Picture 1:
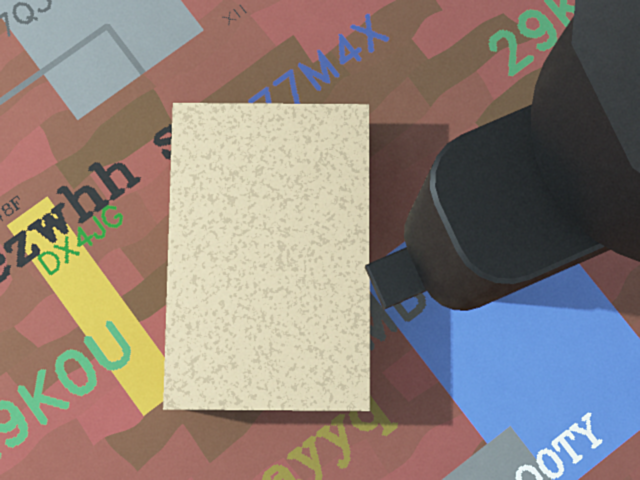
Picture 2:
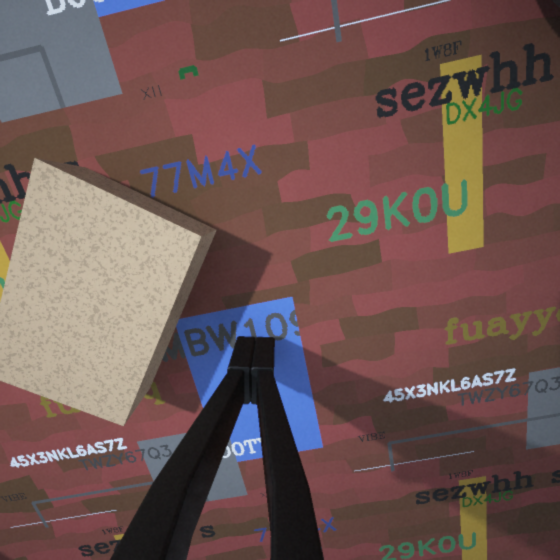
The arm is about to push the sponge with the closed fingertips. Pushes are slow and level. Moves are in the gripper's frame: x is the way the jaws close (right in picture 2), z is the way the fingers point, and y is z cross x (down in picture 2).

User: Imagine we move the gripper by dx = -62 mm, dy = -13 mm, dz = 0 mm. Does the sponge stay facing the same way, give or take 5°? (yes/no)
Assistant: no

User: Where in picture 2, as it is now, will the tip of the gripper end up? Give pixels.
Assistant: [140, 327]

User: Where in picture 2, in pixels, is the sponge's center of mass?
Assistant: [105, 299]

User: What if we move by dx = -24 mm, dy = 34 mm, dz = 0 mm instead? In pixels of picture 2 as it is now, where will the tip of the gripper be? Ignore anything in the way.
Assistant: [214, 403]
